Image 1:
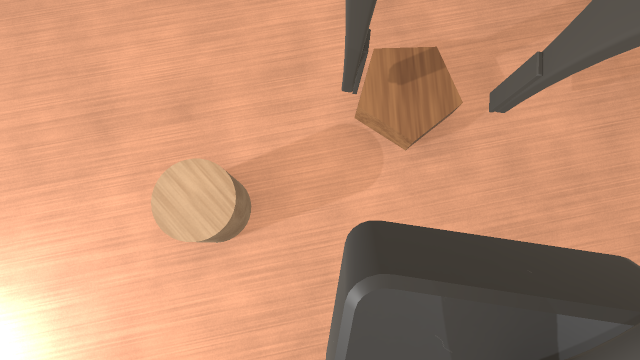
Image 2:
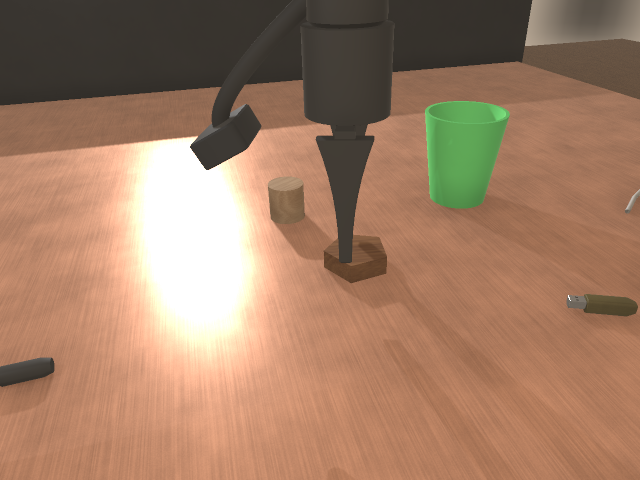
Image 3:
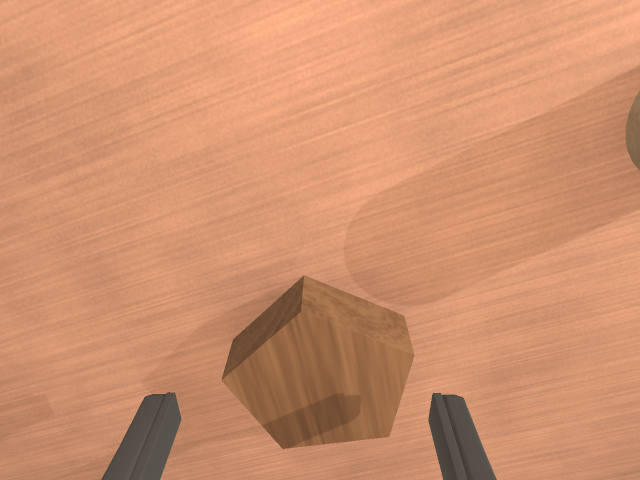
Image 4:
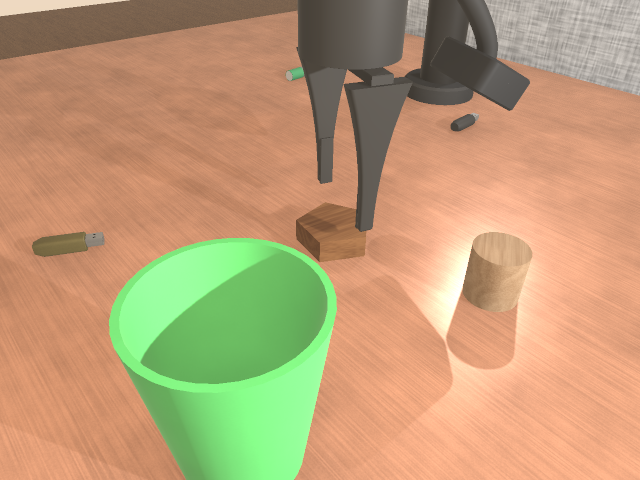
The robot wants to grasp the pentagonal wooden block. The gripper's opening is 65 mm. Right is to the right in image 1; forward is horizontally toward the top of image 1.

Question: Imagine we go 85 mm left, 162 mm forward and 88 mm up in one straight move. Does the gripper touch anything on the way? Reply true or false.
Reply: true
